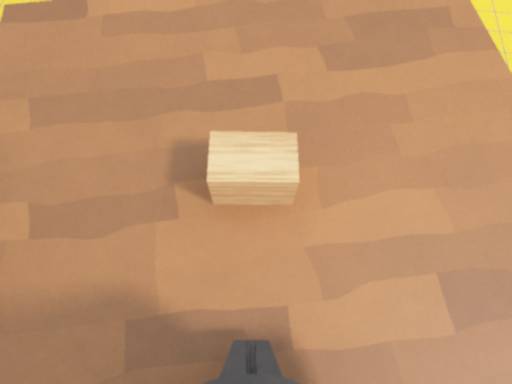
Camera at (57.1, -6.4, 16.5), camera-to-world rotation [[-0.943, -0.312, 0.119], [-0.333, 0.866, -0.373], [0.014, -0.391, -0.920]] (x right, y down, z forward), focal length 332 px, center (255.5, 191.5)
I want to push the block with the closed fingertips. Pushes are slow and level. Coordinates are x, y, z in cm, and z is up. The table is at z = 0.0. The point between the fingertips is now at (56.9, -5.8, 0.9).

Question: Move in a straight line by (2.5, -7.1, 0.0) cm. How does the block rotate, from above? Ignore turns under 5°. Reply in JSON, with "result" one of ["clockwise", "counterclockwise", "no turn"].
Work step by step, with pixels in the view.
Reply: The push goes from (251, 348) to (252, 187).
In the view, it goes mostly up.
The center of mass is at (253, 170).
The push's line passes through the center of mass.
Pushing up, through the center of mass, slides it with almost no turn.
Answer: {"result": "no turn"}

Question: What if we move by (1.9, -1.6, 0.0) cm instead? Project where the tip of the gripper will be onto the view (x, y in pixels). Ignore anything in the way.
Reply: (224, 296)
